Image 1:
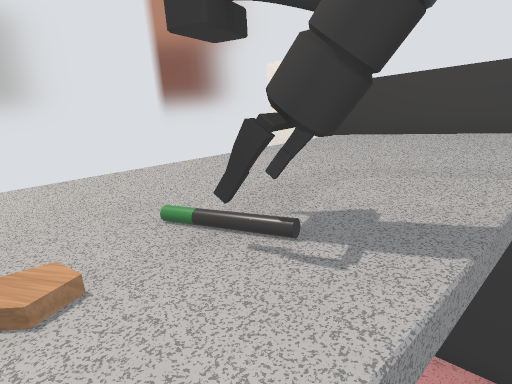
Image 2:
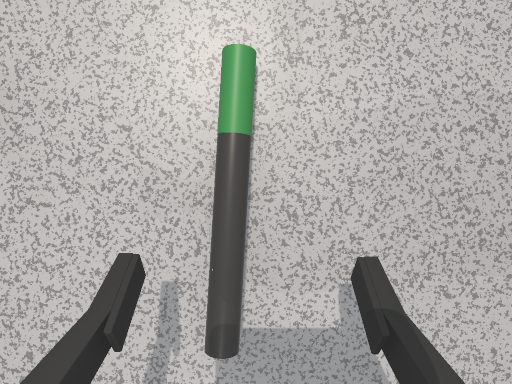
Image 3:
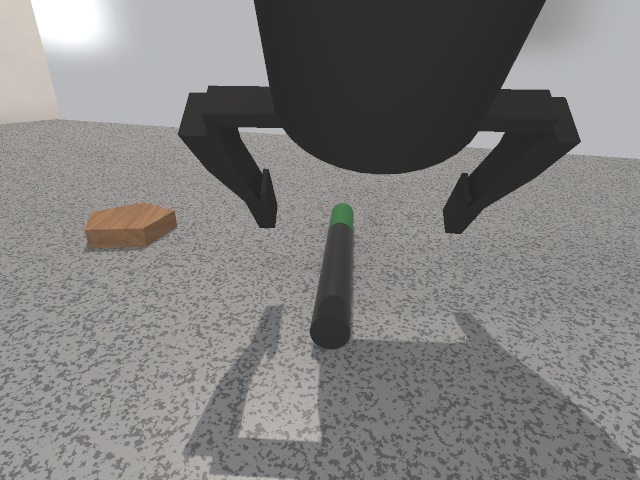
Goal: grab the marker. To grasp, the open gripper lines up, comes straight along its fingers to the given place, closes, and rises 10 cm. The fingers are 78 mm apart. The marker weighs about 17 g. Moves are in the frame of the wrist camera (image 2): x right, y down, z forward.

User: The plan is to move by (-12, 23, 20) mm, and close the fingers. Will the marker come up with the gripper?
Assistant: No.

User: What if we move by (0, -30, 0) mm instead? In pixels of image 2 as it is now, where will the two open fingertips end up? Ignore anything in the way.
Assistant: (143, 183) and (353, 187)

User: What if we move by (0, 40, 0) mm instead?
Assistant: (143, 373) and (353, 374)
